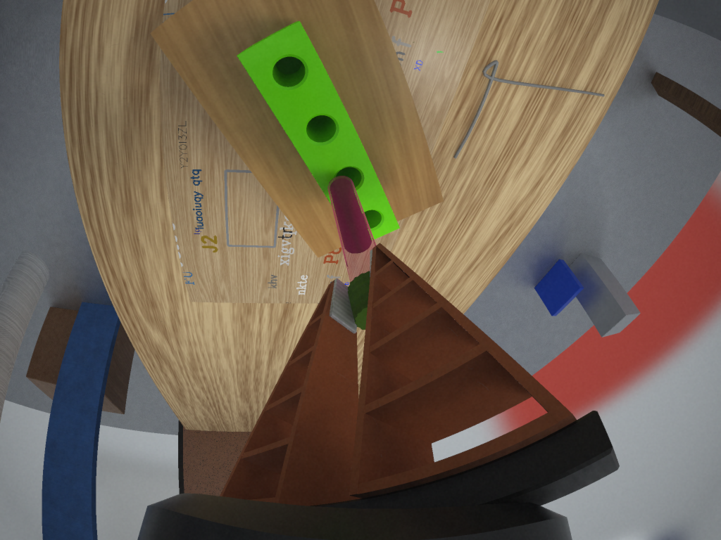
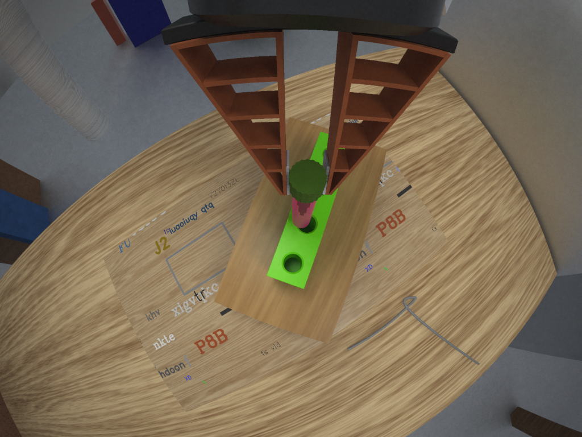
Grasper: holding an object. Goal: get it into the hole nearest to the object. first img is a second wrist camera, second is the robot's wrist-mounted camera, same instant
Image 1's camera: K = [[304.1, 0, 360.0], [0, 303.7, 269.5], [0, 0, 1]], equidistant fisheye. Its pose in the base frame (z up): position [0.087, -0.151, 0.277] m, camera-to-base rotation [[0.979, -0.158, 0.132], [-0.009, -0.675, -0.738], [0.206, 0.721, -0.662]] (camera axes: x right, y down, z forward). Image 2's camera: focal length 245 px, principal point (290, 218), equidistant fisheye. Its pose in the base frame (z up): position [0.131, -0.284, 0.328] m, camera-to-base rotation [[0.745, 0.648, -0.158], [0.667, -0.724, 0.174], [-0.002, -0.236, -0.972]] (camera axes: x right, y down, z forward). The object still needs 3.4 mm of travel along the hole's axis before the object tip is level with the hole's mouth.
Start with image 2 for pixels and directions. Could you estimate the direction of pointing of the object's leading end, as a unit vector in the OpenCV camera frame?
[0.00, 0.24, 0.97]

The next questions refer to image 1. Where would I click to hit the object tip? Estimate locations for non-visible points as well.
(340, 186)

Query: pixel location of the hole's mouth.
(348, 179)

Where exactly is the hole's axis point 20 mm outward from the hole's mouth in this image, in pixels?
(355, 198)

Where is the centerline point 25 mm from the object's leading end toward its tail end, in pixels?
(348, 211)

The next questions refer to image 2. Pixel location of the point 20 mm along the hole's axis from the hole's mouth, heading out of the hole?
(308, 217)

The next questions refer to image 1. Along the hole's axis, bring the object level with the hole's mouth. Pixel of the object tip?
(339, 183)

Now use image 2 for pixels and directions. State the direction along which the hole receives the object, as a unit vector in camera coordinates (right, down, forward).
[0.00, 0.24, 0.97]

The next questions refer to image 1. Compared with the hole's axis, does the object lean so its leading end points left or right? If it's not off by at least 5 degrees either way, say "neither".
neither

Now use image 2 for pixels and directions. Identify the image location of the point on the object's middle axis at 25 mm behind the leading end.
(302, 211)

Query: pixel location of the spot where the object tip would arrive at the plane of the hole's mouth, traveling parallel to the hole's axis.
(300, 220)

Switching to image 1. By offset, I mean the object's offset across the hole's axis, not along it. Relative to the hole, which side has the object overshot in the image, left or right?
Left

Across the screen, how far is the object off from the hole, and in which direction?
5.7 mm to the left

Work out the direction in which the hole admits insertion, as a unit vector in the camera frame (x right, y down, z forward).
[-0.21, -0.72, 0.66]

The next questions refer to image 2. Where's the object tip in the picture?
(301, 219)

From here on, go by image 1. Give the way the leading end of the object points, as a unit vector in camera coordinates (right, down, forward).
[-0.21, -0.72, 0.66]

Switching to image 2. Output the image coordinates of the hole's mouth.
(306, 223)
